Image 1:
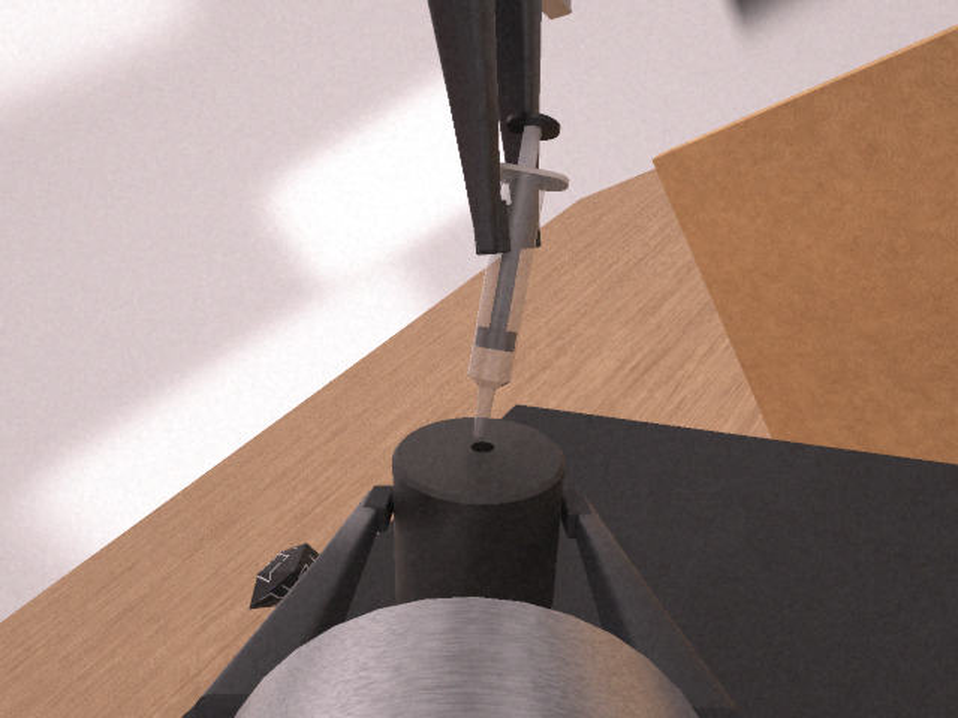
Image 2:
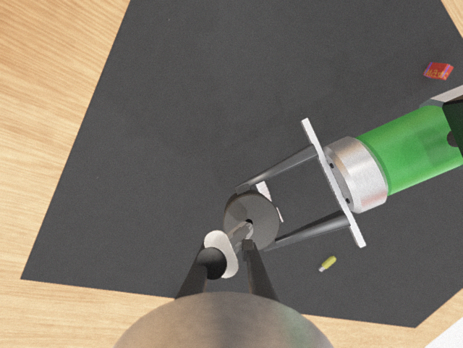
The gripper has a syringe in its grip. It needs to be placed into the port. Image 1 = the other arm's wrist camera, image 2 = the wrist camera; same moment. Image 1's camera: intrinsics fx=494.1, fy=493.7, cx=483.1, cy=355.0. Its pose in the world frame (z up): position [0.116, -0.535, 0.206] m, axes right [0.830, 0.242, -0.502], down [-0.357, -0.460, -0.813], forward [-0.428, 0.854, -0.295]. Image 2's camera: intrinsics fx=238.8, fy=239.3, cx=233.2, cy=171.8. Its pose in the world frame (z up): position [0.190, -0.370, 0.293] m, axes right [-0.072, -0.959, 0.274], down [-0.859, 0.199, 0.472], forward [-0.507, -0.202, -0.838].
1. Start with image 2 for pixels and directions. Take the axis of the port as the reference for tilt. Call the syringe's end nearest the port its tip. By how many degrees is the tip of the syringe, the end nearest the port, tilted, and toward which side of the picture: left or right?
16° to the right
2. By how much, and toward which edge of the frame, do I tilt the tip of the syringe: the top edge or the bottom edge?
2° toward the top edge
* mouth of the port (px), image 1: (482, 447)
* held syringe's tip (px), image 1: (478, 437)
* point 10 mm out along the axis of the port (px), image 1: (483, 417)
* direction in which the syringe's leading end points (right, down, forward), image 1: [-0.17, 0.98, 0.05]
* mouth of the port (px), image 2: (248, 223)
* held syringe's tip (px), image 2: (249, 225)
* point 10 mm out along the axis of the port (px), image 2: (249, 225)
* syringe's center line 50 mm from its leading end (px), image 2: (235, 239)
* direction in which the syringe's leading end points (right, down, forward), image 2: [0.27, 0.01, 0.96]
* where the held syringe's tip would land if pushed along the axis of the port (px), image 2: (249, 224)
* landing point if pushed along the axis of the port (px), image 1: (478, 447)
